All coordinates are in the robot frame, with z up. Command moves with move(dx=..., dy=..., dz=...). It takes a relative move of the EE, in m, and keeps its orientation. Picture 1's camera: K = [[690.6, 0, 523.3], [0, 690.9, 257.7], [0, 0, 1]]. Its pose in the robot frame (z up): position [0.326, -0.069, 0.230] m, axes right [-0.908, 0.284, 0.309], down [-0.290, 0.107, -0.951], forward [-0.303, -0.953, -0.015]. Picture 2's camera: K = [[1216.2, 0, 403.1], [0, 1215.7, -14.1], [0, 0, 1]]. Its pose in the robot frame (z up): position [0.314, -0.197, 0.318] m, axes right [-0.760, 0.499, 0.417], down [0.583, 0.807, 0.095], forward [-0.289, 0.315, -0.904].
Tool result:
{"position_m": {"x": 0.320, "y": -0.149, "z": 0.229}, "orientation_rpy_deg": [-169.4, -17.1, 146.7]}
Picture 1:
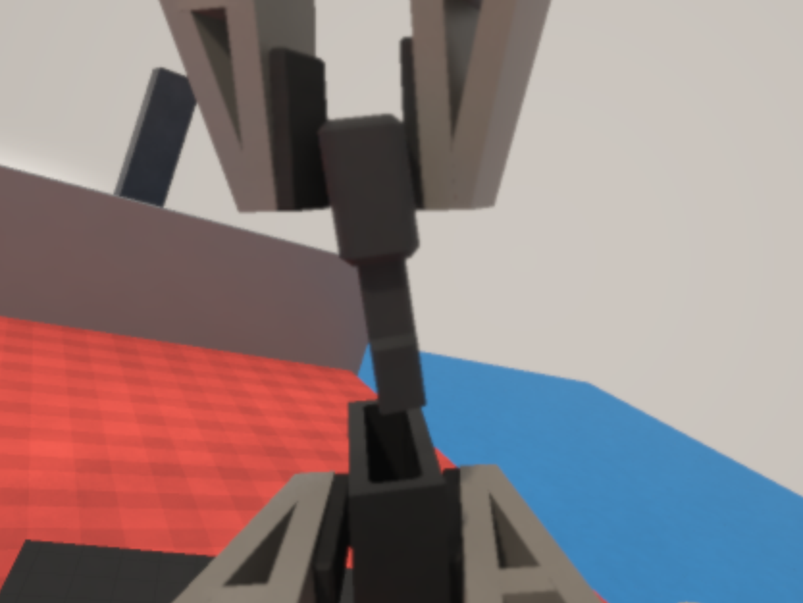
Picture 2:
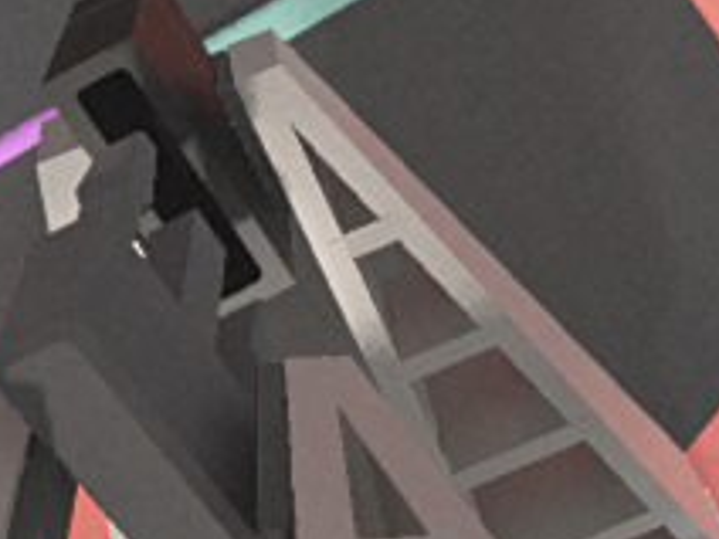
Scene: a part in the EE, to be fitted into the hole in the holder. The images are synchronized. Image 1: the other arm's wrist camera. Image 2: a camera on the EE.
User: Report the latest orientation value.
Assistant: [-169.4, -17.1, 146.7]
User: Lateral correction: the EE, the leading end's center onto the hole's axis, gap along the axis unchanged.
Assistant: move(dx=0.001, dy=-0.002, dz=0.000)
